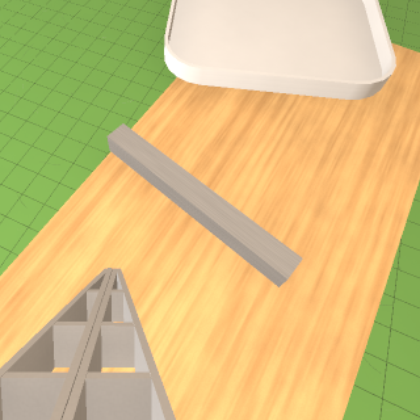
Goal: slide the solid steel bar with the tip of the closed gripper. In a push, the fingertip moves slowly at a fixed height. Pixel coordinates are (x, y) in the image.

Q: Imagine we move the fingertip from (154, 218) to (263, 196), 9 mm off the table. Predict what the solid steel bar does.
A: It slides, and turns counterclockwise by about 25° (seen from above).
